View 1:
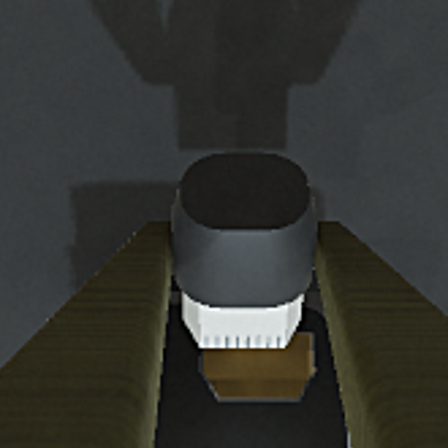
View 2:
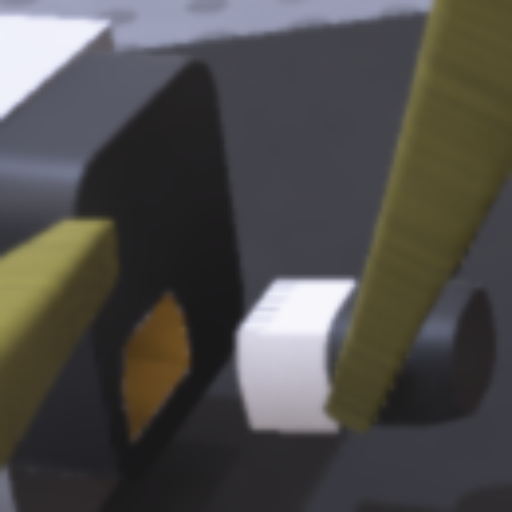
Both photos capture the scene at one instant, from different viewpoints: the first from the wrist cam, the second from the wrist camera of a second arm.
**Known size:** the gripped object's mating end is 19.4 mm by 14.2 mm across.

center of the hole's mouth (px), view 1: (257, 364)
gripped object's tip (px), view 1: (241, 313)
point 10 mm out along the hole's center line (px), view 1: (259, 328)
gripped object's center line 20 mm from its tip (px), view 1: (243, 238)
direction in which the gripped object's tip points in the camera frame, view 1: [0.00, 0.67, 0.75]
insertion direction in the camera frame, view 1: [0.00, 0.74, 0.67]
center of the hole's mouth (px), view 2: (155, 360)
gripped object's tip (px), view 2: (266, 349)
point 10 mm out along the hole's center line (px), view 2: (220, 367)
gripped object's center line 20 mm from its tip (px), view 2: (398, 350)
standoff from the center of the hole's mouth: 0.016 m
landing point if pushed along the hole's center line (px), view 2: (162, 338)
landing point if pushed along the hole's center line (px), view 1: (240, 372)

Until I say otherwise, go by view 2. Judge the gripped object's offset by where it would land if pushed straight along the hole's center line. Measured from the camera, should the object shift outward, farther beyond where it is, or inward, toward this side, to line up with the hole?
Inward

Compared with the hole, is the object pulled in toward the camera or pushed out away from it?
Pushed out

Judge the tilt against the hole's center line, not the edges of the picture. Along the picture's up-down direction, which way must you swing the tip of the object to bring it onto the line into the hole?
Upward

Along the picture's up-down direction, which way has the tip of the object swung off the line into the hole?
Downward

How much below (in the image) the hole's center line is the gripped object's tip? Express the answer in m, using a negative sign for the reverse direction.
-0.003

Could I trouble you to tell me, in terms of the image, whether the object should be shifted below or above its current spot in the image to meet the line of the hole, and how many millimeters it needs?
Below, 3 mm

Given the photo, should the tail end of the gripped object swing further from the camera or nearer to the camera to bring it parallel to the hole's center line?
further

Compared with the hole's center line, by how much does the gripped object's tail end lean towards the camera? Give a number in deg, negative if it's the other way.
3
